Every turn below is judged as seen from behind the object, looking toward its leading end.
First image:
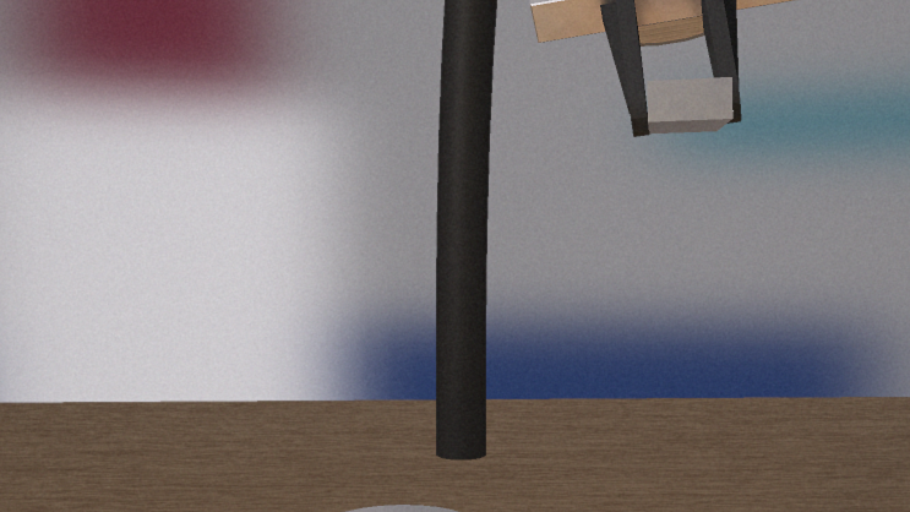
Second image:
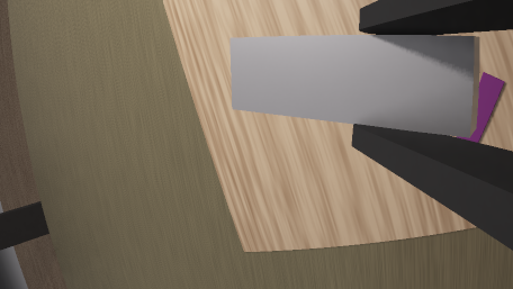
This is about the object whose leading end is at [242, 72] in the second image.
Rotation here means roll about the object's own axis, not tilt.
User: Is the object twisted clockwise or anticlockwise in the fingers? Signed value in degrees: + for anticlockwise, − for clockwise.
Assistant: 6.2
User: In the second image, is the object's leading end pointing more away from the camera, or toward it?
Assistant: away
